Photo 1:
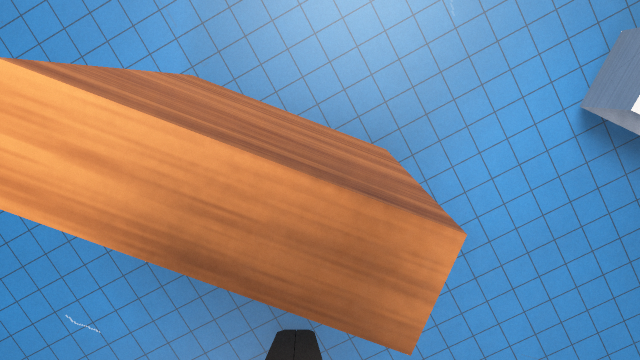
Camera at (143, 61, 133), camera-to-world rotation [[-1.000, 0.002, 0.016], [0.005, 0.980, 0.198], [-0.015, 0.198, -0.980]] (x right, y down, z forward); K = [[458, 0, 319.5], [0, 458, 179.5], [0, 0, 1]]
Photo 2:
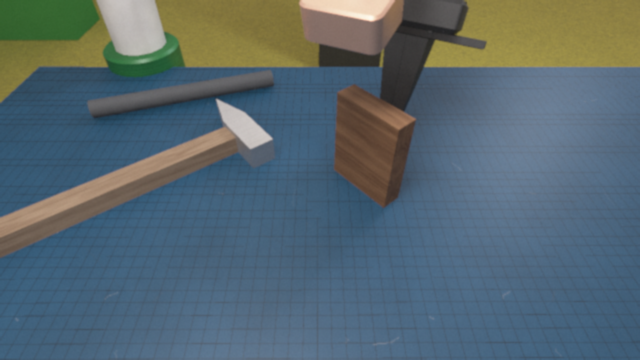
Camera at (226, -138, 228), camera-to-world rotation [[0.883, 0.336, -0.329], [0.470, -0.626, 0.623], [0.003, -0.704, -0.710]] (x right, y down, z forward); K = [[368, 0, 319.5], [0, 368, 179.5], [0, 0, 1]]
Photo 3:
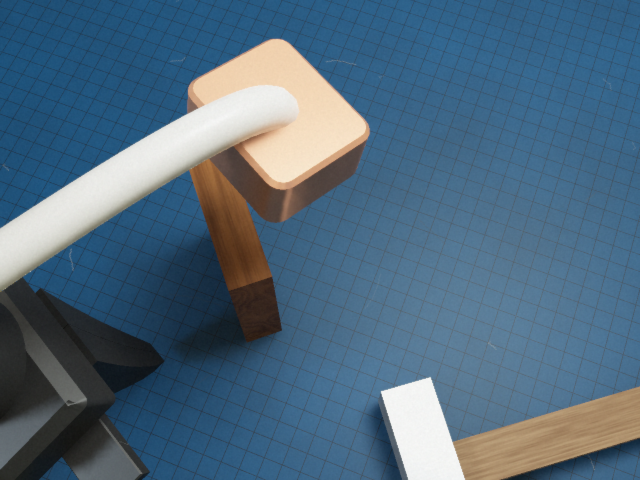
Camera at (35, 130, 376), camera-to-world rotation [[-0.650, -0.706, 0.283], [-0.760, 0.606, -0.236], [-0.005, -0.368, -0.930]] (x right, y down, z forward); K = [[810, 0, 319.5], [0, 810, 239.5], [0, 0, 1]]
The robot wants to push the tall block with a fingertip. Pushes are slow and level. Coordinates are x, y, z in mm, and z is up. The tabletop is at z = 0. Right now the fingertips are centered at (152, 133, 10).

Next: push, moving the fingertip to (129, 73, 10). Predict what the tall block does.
It slides, and turns counterclockwise by about 35° (seen from above).

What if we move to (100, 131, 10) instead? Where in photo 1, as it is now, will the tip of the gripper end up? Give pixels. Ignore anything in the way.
(473, 331)
